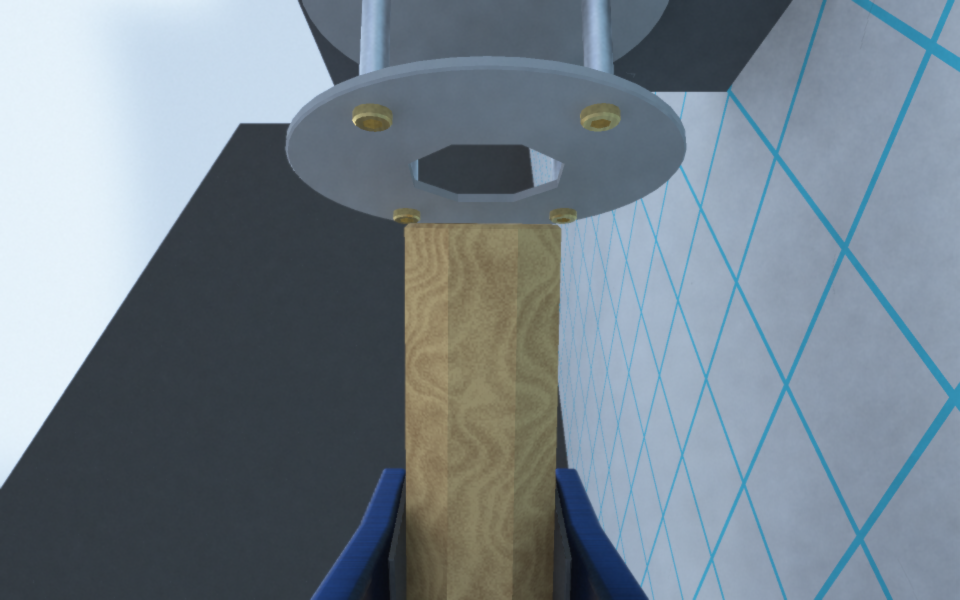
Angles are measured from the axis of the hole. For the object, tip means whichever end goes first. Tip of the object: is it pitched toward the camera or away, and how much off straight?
Toward, 18°
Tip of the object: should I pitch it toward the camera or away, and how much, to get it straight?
Away, 18°
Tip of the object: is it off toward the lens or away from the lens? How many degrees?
Toward the lens, 18°
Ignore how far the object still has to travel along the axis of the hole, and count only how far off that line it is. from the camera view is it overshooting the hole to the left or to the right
to the left
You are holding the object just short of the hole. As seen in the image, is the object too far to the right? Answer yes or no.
No
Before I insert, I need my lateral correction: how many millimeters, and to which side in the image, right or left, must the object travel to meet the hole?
0.6 mm, right
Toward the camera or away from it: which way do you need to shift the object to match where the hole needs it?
Away
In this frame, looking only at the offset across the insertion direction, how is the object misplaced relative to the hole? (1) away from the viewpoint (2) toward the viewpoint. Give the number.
2
